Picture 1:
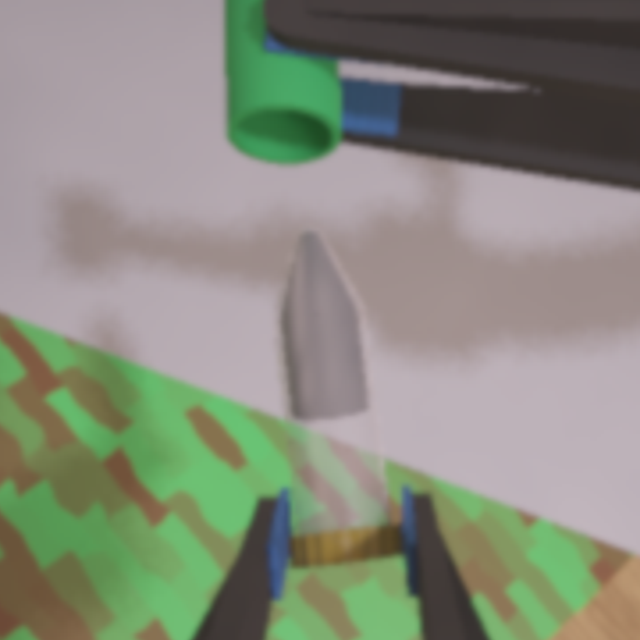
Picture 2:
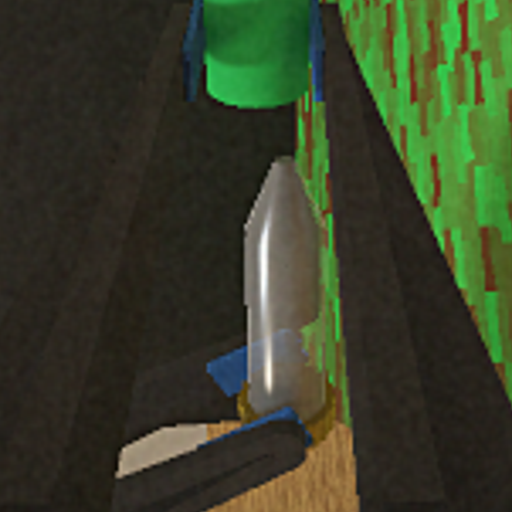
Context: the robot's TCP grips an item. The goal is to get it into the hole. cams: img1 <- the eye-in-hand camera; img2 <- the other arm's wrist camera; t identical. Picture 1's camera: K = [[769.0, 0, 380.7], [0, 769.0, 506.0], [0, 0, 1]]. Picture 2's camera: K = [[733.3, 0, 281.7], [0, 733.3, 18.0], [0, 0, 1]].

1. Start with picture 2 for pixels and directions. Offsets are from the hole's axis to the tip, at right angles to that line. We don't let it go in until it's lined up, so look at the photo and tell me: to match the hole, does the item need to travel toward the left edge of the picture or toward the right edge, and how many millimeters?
Toward the left edge, 6 mm
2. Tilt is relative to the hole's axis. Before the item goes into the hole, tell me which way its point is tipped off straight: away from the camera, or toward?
Away
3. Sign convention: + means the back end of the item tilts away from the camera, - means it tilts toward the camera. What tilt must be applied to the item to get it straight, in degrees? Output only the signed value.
+6
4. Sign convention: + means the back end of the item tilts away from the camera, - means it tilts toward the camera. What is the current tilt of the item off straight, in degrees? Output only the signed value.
-6
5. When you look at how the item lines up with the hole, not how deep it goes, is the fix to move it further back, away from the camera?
Yes
